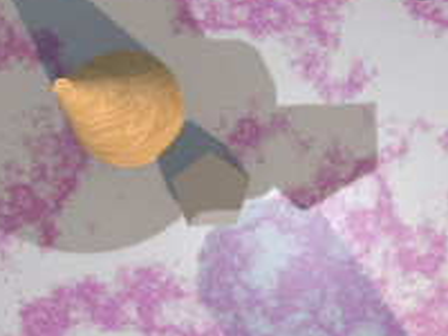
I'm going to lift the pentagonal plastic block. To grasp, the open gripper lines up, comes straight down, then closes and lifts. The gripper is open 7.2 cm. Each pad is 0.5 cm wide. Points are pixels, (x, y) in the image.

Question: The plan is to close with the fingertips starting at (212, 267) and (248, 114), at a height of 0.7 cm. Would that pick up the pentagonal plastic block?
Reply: Yes
